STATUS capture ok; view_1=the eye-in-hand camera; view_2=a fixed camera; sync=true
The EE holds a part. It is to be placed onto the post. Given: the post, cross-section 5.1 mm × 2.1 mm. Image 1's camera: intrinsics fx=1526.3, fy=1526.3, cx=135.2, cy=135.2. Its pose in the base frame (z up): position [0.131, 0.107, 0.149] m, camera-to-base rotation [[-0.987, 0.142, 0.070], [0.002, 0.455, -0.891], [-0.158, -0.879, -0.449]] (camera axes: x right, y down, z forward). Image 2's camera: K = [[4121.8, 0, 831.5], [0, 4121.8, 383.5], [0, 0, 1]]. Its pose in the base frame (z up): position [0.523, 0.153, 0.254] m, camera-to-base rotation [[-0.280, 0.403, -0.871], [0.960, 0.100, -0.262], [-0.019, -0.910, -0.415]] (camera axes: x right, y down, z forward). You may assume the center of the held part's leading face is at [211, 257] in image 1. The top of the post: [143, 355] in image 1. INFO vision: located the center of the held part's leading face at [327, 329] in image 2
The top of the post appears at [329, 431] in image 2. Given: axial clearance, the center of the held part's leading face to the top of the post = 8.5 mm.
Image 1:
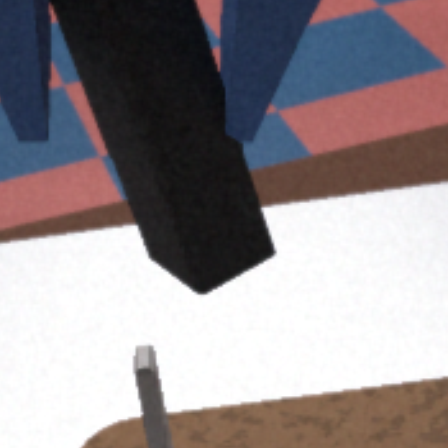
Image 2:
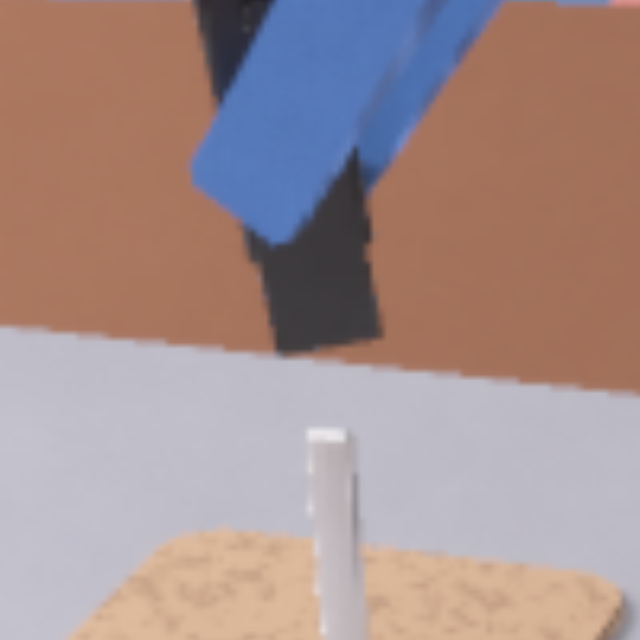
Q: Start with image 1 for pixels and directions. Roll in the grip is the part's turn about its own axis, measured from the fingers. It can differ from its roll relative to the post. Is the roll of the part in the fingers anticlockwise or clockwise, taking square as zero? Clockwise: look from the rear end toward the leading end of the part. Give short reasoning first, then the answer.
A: Across its leading end, its midline runs from [173, 278] to [249, 236]
Square in the fingers, that would run from [168, 269] to [255, 244]
So it's rolled about 26° anticlockwise
So: anticlockwise
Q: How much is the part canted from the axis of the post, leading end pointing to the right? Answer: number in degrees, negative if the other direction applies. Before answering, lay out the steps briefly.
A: Leading end at [211, 257]
20 mm back along its center line: [149, 80]
If it were straight, that would be at [182, 76]
The difference has a component of 33.3 px to the left
At about 10.68 px/mm, that's 33.3 / 10.68 = 3.1 mm
Its rear end leans asin(3.1 / 20) = 9° that way, so its leading end points to the right
So: 9
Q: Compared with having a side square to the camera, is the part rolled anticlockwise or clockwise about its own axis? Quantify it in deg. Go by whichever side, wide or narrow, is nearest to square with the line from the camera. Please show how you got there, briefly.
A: Across its leading end, its midline runs from [173, 278] to [249, 236]
Square to the camera, that would run from [168, 272] to [255, 242]
So it's rolled about 19° anticlockwise
So: 19° anticlockwise
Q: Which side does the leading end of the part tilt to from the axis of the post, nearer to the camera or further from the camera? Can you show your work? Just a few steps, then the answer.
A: If it were straight, the part would be seen about 58° from end-on
It's seen about 61° from end-on
Its rear end leans 61 - 58 = 3° further from the camera, so its leading end points nearer to the camera
So: nearer
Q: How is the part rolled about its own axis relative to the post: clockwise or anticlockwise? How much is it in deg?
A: 27° anticlockwise
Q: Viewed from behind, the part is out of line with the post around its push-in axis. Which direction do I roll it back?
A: Clockwise
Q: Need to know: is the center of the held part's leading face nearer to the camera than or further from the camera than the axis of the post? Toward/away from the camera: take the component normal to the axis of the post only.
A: further
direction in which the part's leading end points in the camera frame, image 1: [0.31, 0.86, 0.40]
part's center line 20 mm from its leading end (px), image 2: [296, 174]
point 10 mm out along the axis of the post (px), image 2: [323, 348]
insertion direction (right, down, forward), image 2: [0.02, 0.91, 0.42]
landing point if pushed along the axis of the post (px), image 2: [332, 398]
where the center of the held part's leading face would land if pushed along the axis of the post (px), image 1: [223, 327]
